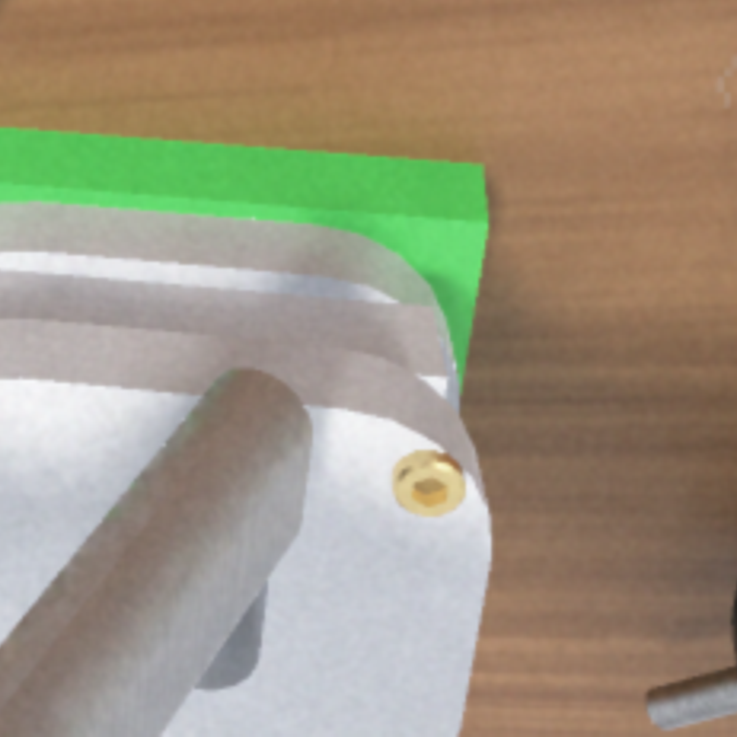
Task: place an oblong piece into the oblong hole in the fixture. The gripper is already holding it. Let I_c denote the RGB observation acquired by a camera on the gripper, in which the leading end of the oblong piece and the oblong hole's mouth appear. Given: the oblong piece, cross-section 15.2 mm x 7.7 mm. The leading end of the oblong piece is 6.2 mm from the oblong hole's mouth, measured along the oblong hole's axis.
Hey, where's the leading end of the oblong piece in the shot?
(255, 458)
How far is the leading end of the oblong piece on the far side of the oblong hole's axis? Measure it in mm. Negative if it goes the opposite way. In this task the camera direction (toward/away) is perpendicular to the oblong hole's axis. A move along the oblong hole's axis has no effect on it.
-20.7
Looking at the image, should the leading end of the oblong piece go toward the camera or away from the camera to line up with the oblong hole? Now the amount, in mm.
away, 20.7 mm
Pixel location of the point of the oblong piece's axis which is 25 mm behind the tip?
(85, 687)
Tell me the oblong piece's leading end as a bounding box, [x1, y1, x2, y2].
[201, 368, 312, 547]
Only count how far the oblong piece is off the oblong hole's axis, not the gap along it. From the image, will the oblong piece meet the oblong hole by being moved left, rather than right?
Yes
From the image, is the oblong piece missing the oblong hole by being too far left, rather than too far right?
No
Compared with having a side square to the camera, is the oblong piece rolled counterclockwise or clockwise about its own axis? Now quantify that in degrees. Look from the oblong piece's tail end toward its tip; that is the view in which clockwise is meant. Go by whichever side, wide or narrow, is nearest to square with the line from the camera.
counterclockwise, 22°
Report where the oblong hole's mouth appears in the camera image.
(209, 614)
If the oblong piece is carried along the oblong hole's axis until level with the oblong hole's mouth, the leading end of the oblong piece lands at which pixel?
(251, 401)
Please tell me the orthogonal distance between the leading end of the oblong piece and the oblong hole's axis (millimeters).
21.0 mm
